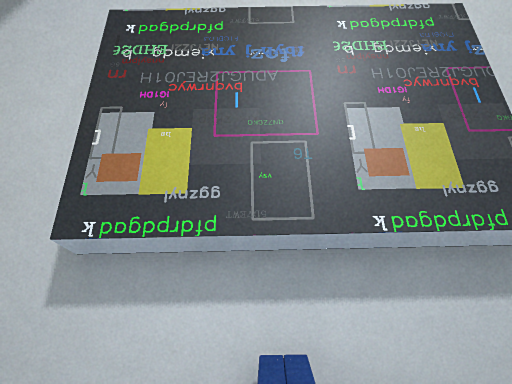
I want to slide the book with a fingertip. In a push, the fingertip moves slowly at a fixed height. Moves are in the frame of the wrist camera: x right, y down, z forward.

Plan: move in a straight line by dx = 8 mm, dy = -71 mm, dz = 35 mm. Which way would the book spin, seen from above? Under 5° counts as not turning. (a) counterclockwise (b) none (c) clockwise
b
